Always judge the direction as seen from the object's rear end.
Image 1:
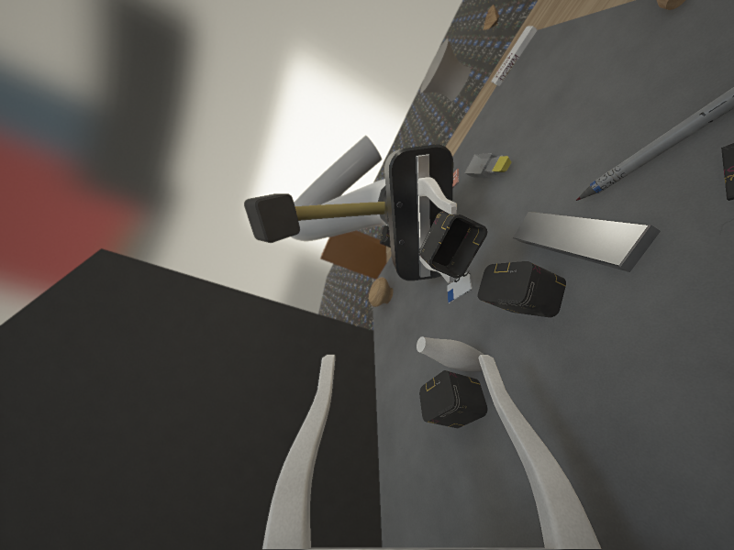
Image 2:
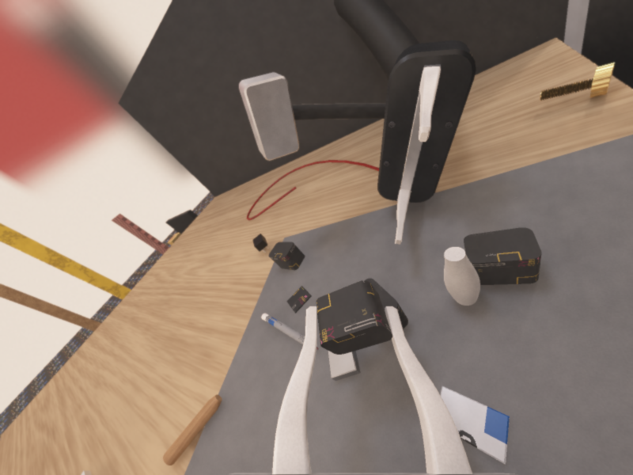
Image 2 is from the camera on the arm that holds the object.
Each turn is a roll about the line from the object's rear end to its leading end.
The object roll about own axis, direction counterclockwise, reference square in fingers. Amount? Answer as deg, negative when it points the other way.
+30.8

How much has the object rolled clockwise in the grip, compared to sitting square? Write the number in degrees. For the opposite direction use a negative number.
-30.8

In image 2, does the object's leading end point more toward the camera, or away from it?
away
